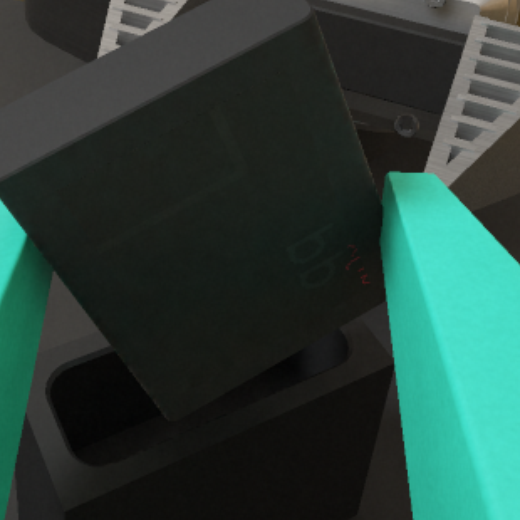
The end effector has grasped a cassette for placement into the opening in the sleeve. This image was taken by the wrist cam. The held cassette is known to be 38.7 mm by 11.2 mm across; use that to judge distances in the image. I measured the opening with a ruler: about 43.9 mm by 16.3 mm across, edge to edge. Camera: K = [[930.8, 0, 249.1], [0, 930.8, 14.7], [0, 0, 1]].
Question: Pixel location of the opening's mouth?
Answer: (205, 363)

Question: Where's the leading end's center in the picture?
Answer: (277, 324)

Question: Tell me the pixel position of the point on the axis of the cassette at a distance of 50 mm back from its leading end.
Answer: (150, 85)

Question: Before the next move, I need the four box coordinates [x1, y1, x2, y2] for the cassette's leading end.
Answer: [146, 232, 413, 426]

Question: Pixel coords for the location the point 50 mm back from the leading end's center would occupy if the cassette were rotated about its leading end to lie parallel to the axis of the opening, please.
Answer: (321, 30)

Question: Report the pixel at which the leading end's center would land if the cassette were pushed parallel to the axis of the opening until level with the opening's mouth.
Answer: (272, 360)

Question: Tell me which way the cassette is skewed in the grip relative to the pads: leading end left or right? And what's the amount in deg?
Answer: Right, 20 deg

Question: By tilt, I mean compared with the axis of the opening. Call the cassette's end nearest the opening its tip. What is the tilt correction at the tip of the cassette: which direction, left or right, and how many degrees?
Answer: Left, 21°

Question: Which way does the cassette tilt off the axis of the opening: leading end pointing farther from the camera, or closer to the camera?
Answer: Farther

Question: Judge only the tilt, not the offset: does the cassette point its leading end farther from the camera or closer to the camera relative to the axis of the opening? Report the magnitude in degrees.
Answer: Farther, 11 deg

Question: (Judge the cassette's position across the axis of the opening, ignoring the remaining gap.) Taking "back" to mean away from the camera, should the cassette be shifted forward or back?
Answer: forward

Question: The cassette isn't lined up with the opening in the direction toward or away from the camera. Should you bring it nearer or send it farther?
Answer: Nearer

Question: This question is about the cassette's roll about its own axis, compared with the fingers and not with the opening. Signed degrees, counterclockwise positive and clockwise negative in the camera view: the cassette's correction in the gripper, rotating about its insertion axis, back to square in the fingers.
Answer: -23°

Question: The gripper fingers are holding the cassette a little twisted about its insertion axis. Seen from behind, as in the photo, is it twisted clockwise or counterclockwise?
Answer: Counterclockwise

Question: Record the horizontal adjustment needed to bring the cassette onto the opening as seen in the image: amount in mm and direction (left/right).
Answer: 9.7 mm left

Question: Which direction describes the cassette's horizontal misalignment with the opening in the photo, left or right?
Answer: Right

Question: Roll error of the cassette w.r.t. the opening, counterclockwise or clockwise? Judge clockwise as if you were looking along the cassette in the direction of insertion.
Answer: Clockwise

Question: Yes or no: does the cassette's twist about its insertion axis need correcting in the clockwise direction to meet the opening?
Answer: No
